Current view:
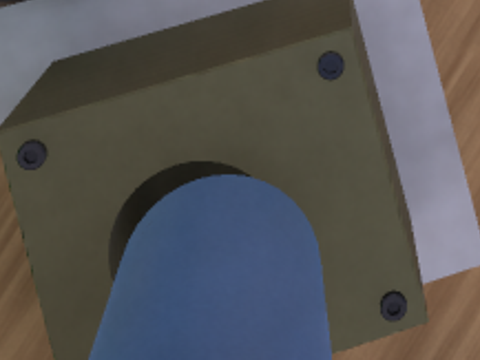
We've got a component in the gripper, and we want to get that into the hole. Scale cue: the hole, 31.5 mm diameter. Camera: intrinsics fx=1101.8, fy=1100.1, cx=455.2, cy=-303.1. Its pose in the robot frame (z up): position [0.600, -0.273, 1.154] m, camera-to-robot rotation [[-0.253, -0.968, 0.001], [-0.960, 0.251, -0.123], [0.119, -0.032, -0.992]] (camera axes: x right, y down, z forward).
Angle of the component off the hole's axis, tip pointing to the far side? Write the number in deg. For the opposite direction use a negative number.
5
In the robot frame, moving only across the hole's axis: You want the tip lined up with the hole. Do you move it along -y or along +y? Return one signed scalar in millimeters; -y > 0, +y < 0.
-9
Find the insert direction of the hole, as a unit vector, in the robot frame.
[0.00, 0.00, -1.00]
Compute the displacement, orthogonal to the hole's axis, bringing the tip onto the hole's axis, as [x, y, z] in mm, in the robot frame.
[-6.2, 8.6, 0.0]
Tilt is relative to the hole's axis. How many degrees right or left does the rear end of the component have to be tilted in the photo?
2° left.
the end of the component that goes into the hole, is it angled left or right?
left
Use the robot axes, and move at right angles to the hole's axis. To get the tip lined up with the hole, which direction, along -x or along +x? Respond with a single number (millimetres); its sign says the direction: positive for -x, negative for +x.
6
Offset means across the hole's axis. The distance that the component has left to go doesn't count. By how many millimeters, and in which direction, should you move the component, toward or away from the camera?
9 mm away from the camera
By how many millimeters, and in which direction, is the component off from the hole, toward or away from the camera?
9 mm toward the camera
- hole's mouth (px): (197, 248)
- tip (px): (221, 277)
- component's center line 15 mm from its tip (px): (216, 321)
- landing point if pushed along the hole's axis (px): (235, 201)
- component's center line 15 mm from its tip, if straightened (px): (211, 329)
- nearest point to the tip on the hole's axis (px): (176, 333)
